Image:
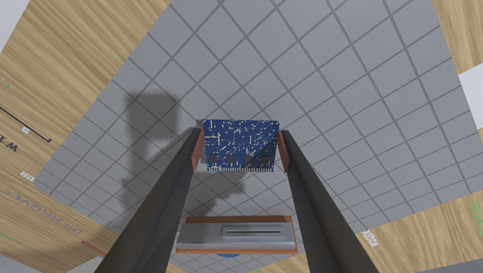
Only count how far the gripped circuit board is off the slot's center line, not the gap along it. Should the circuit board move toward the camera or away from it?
toward

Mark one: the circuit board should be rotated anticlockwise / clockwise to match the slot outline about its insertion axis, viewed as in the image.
clockwise

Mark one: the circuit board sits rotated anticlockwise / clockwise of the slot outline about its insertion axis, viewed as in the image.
anticlockwise

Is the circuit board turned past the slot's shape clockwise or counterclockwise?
counterclockwise

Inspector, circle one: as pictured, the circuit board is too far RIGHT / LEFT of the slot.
Left

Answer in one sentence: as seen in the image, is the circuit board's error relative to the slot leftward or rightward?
Its error is leftward.

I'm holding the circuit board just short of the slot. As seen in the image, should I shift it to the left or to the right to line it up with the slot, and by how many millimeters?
To the right, 4 mm

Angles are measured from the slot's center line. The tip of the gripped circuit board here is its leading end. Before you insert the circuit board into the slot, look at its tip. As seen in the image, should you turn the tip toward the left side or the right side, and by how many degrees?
The right side, 7 degrees
